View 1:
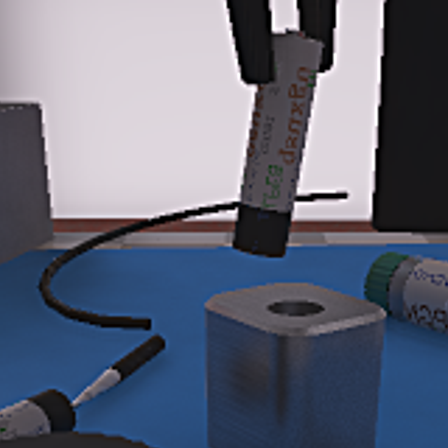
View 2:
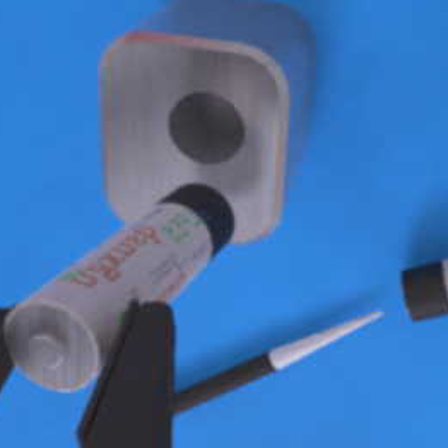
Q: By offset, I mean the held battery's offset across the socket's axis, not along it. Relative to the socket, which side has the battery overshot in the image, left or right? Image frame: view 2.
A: Right

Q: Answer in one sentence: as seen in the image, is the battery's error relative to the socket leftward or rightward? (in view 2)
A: Its error is rightward.

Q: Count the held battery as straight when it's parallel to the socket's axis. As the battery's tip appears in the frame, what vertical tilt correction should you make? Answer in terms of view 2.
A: Tip tilted up

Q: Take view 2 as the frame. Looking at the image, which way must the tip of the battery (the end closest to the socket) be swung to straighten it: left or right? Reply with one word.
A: left

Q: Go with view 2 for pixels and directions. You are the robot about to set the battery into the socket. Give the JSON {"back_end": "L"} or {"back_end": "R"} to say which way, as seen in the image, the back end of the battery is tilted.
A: {"back_end": "L"}

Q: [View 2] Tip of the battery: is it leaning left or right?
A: Right.

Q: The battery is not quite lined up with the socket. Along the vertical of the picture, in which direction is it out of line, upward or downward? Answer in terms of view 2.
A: Downward
